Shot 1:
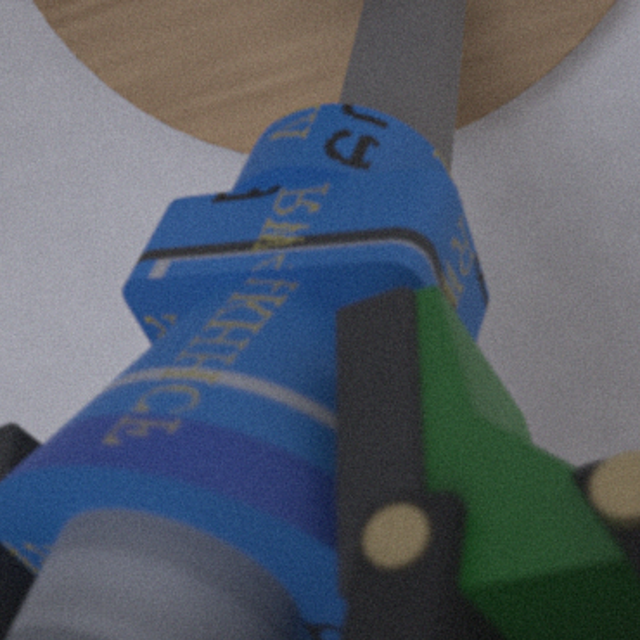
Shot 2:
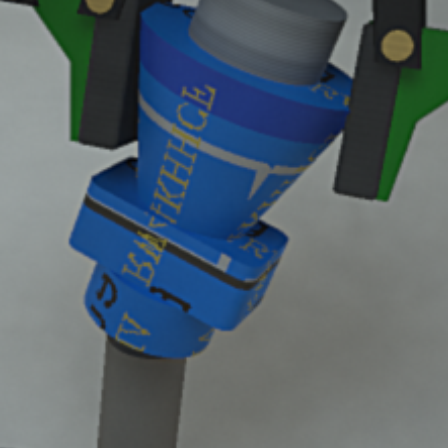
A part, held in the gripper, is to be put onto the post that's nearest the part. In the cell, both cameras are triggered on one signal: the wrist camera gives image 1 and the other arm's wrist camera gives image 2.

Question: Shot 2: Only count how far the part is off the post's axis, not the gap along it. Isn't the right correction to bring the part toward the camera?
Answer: No
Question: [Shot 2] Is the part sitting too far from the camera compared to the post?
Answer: No
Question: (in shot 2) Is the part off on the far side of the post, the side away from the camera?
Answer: No
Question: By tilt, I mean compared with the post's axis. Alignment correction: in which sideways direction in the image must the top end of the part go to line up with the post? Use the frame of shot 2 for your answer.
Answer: Left
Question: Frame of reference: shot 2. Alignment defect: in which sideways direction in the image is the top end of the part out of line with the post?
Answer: Right
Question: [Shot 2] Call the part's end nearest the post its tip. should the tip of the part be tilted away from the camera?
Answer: yes
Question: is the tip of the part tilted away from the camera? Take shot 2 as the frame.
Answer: no
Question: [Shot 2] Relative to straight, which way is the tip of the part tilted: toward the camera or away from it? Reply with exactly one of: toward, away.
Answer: toward
